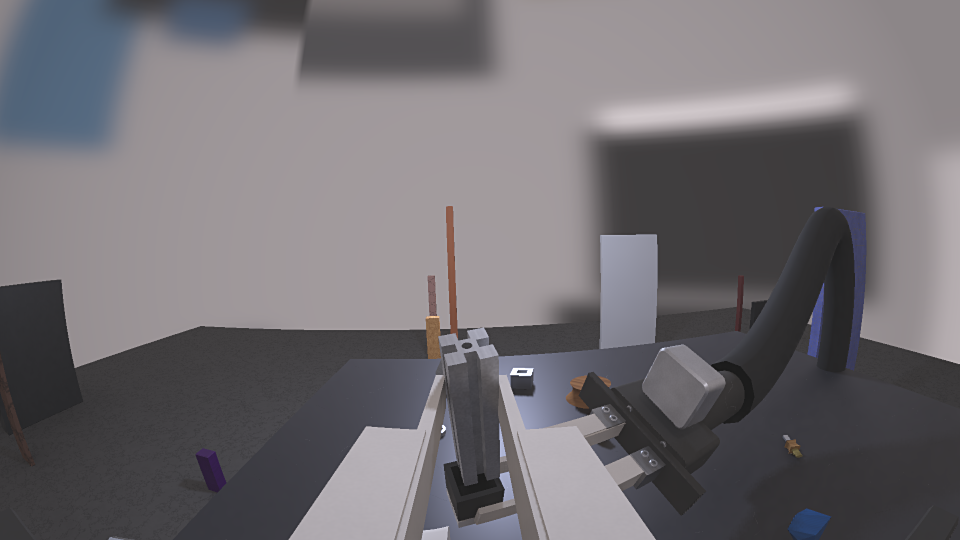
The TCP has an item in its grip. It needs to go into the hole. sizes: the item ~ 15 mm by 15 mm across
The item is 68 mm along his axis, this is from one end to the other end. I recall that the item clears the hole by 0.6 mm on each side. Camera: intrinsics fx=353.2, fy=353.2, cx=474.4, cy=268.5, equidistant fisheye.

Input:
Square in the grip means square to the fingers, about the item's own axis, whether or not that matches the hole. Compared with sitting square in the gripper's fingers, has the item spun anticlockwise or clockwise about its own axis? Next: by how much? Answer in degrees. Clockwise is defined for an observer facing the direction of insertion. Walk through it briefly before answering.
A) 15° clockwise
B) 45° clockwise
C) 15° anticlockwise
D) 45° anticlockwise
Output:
Across its tip, its midline runs from (460, 472) to (494, 463)
Square in the fingers, that would run from (459, 468) to (495, 467)
So it's rolled about 15° anticlockwise
Final answer: C
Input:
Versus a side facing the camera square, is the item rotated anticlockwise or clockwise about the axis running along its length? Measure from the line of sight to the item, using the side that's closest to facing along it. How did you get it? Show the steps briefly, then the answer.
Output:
Across its tip, its midline runs from (460, 472) to (494, 463)
Square to the camera, that would run from (459, 469) to (495, 466)
So it's rolled about 12° anticlockwise
Final answer: anticlockwise
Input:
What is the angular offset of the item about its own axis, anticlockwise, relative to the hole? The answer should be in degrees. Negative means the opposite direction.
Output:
-3
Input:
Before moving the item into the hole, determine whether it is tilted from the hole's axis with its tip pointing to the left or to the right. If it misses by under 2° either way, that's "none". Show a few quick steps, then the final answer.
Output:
Tip at (477, 467)
50 mm back along its center line: (470, 387)
If it were straight, that would be at (479, 388)
The difference has a component of 8.6 px to the left
At about 3.04 px/mm, that's 8.6 / 3.04 = 2.8 mm
Its tail end leans asin(2.8 / 50) = 3° that way, so its tip points to the right
Final answer: right
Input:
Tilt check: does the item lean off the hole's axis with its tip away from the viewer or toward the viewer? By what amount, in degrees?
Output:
0°
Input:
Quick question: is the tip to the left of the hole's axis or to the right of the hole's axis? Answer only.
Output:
right
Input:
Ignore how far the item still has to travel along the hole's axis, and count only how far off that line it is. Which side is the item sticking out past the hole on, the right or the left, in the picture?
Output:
right
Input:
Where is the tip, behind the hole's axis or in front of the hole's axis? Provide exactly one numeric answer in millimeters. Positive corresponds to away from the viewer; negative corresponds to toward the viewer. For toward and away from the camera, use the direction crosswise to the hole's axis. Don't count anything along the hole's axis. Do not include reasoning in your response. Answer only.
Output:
0.6
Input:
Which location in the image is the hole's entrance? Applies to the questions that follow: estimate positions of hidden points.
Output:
(473, 476)
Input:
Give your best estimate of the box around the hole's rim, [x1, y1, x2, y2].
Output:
[450, 458, 497, 496]
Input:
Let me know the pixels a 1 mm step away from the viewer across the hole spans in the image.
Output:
1.9
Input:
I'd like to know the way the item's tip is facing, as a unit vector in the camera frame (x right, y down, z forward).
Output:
[0.05, 0.90, 0.43]
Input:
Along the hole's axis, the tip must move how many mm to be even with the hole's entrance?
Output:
6.8 mm
